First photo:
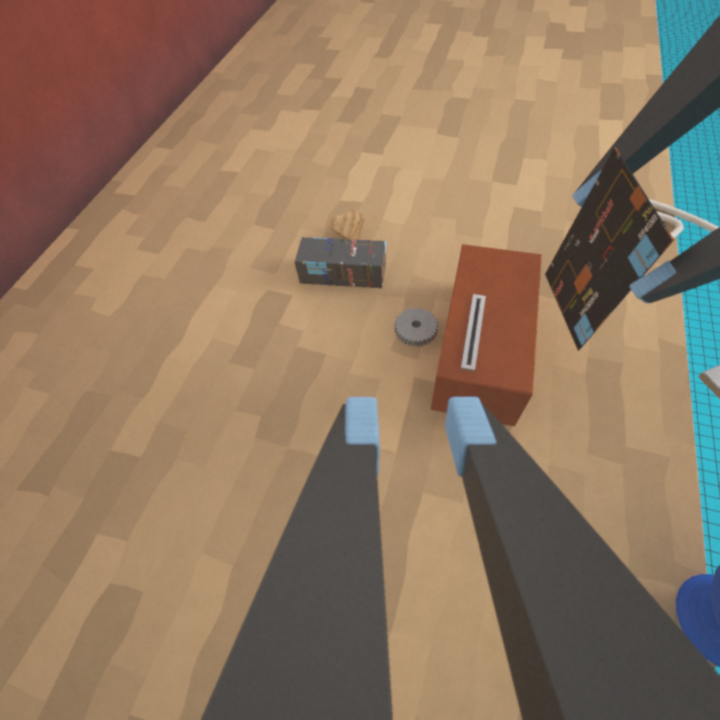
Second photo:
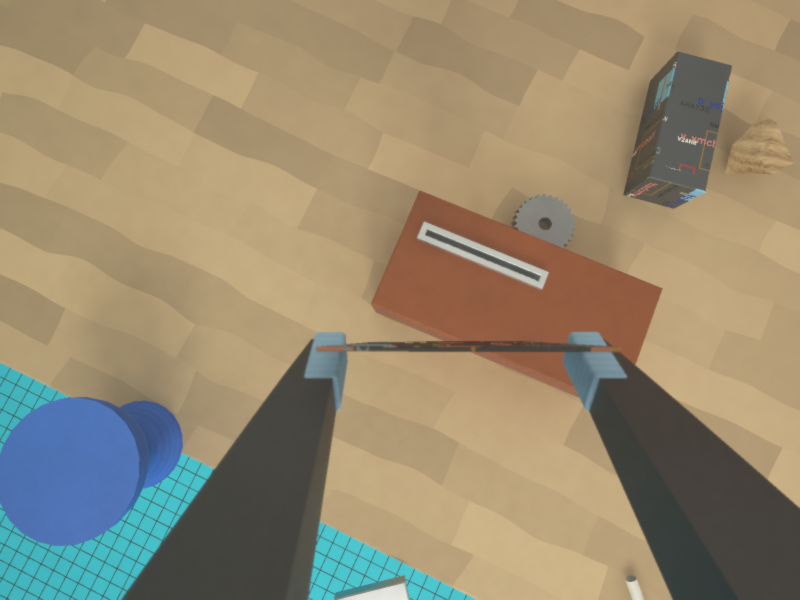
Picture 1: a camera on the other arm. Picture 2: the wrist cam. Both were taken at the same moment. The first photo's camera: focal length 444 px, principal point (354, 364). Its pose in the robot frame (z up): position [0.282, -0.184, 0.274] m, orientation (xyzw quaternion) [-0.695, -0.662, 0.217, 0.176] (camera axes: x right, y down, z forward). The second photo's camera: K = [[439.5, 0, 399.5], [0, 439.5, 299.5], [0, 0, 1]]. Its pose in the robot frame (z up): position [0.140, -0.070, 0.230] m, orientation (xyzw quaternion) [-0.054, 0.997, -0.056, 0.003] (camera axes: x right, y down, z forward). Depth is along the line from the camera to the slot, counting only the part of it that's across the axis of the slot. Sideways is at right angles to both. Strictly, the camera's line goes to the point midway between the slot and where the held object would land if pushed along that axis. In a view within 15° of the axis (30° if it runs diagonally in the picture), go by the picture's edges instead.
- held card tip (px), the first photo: (561, 310)
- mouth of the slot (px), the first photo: (474, 329)
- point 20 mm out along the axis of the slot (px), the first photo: (479, 310)
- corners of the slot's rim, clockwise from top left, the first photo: (476, 297), (481, 298), (470, 365), (466, 364)
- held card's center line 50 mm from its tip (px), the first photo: (601, 251)
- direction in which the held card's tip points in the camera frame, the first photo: [0.03, 0.46, 0.89]
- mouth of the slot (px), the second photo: (482, 254)
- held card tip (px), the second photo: (451, 342)
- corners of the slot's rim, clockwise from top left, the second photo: (427, 229), (540, 275), (538, 281), (425, 234)
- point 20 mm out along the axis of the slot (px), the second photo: (491, 244)
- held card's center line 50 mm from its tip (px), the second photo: (456, 345)
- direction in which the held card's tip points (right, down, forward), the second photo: [0.09, 0.08, 0.99]
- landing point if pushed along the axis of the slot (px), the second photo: (442, 343)
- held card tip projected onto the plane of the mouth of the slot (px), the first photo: (544, 343)

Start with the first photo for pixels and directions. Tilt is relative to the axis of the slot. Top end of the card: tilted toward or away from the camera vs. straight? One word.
toward

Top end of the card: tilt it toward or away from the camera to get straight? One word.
away

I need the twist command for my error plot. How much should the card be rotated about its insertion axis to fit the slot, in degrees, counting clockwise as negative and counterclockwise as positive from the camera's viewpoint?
-23°

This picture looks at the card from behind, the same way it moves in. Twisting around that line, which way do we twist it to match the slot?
Clockwise.

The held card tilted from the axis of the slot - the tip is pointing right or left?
left

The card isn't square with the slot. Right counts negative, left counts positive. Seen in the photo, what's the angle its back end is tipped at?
-4°
